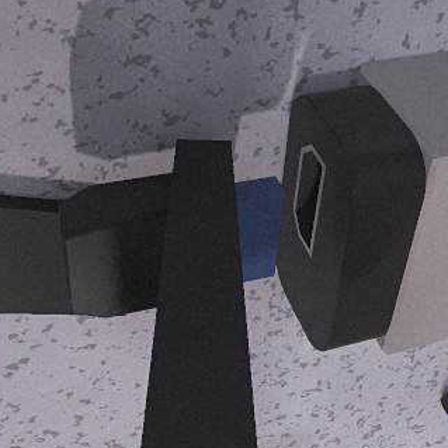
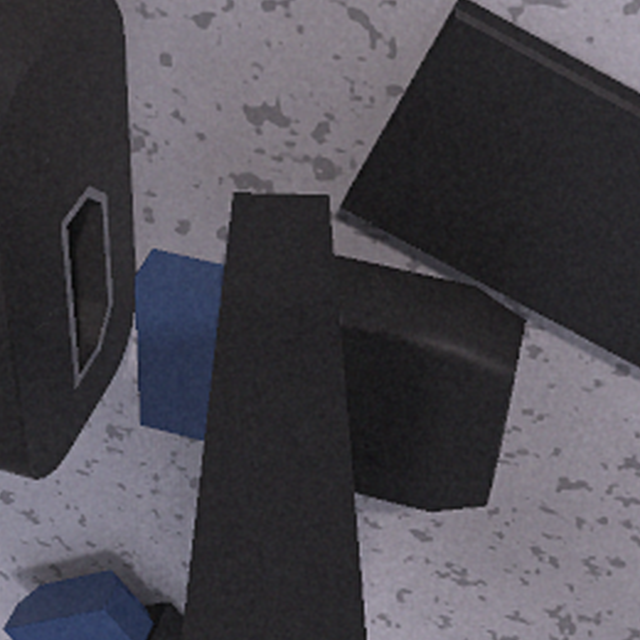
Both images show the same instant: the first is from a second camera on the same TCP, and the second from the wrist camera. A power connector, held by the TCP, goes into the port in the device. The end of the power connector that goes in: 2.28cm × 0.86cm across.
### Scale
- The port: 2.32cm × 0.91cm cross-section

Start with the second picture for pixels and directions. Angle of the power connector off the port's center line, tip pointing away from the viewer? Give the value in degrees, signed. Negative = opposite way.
-1
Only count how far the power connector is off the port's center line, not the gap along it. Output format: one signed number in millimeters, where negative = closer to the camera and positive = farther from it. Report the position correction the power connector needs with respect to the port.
3.7
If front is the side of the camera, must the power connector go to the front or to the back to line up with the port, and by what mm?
To the back, 3.7 mm.
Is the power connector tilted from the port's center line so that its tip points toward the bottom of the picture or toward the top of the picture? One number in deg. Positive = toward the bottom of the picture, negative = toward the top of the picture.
0
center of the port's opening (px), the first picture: (307, 196)
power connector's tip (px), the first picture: (272, 221)
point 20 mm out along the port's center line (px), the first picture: (216, 213)
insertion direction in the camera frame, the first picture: [0.94, -0.16, 0.30]
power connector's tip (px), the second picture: (150, 329)
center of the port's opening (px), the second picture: (89, 279)
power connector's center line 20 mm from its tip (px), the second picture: (319, 370)
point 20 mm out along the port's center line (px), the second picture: (250, 318)
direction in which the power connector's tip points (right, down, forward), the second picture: [-0.96, -0.21, 0.16]
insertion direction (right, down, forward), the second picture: [-0.96, -0.21, 0.18]
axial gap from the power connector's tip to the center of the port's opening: 9.9 mm
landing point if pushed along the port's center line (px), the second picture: (69, 309)
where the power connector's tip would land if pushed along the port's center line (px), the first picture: (317, 212)
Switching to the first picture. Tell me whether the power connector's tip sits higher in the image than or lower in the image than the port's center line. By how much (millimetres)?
3.7 mm lower
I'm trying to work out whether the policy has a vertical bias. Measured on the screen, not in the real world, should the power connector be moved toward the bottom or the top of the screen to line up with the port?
Top
